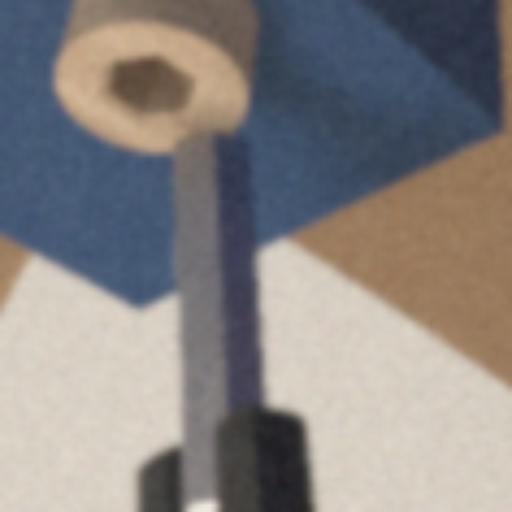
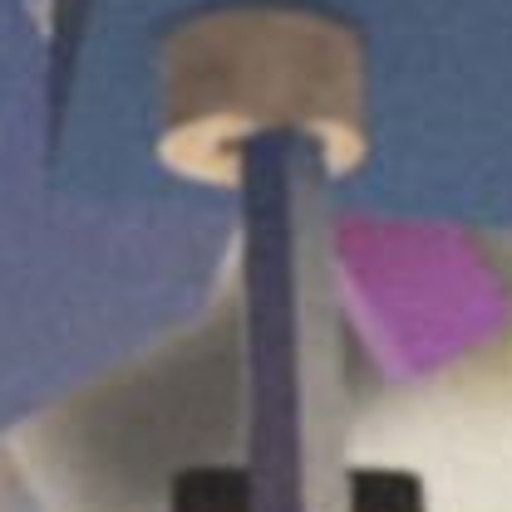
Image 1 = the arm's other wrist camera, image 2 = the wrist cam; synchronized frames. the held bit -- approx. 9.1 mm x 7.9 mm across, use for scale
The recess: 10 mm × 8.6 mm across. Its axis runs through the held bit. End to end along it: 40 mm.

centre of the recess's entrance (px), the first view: (150, 91)
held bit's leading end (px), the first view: (210, 149)
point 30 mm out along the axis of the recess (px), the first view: (99, 334)
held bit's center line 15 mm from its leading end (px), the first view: (217, 274)
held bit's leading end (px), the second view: (280, 146)
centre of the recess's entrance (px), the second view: (261, 151)
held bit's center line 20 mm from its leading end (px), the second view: (290, 338)
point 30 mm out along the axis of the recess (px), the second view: (264, 447)
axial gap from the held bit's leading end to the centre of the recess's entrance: 2.7 mm
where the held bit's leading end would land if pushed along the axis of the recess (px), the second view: (280, 119)
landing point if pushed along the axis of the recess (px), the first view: (213, 130)

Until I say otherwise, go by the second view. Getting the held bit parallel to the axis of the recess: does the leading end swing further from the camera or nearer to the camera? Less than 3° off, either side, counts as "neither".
nearer

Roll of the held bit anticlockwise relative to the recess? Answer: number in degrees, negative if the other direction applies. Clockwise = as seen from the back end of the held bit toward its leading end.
+8.9

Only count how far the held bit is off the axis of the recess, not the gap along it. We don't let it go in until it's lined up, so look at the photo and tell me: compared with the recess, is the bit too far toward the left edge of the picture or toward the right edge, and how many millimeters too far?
Toward the right edge, 1.8 mm

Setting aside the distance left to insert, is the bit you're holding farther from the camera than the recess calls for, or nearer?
Nearer

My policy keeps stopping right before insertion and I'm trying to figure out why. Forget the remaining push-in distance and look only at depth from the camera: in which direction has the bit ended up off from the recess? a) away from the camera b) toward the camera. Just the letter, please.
b

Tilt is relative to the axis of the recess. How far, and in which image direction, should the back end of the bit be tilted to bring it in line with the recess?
1.5° to the left

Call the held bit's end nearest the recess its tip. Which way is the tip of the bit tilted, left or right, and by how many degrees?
Left, 1.5 degrees
